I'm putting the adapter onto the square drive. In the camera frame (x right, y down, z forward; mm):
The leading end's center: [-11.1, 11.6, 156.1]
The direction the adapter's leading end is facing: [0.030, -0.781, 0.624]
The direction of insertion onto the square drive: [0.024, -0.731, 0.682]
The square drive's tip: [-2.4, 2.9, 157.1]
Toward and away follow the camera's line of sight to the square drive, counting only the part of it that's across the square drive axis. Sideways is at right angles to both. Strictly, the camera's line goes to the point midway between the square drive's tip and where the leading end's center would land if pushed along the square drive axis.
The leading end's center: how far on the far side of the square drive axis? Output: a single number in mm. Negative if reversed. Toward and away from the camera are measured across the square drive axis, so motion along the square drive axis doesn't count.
+5.8
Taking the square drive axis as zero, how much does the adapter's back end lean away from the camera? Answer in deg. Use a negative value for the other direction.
+4
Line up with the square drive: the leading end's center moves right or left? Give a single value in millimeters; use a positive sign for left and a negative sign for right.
-8.1
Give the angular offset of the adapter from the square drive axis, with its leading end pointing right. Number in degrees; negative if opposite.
0
